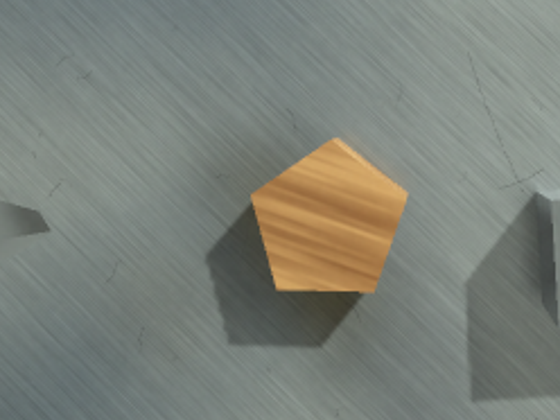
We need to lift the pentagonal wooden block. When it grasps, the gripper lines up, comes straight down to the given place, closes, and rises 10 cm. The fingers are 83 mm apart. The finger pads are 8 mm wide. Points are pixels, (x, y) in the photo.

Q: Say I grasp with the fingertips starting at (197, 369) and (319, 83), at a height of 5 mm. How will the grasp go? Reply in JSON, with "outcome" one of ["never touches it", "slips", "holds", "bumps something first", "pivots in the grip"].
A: {"outcome": "slips"}
